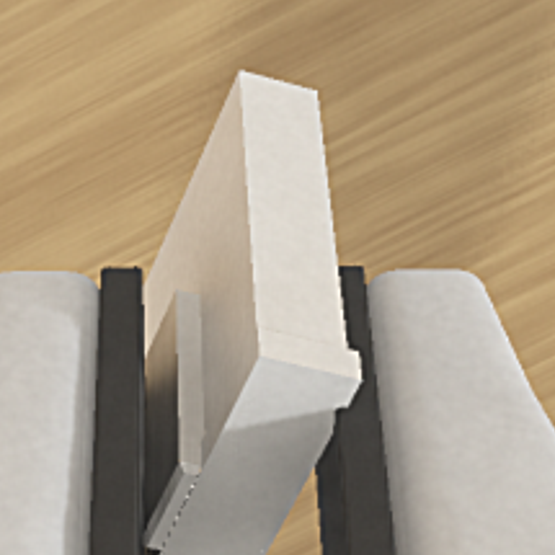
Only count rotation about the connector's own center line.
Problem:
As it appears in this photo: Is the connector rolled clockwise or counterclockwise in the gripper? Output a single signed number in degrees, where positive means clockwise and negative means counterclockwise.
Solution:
19
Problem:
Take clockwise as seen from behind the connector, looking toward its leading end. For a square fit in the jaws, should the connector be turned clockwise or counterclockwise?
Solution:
Counterclockwise
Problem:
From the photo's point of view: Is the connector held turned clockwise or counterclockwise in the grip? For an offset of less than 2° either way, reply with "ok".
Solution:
Clockwise
